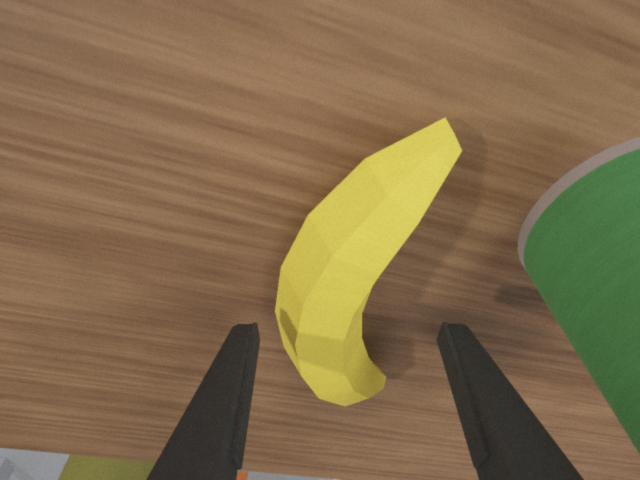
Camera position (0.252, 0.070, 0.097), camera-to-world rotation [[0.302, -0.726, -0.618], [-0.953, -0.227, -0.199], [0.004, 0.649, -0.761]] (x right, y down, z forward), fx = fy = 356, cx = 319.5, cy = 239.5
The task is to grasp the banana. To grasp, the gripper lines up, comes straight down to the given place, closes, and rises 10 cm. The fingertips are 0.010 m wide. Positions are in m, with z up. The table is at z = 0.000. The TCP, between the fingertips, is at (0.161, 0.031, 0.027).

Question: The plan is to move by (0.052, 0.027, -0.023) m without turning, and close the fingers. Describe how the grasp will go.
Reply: A finger hits the banana on the way in.

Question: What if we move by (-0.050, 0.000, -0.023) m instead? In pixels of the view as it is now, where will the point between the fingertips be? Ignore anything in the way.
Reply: (307, 350)

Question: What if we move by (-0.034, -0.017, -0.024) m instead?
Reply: (354, 334)

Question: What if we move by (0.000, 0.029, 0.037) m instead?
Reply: (242, 443)

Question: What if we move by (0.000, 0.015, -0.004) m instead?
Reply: (306, 312)

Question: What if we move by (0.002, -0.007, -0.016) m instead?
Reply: (365, 294)

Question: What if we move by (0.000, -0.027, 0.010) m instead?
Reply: (428, 371)
